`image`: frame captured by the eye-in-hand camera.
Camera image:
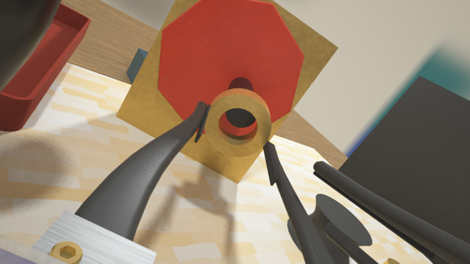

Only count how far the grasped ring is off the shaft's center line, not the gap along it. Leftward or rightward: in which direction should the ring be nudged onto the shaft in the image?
Rightward
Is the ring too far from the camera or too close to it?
Too far from the camera, by 3.0 mm.
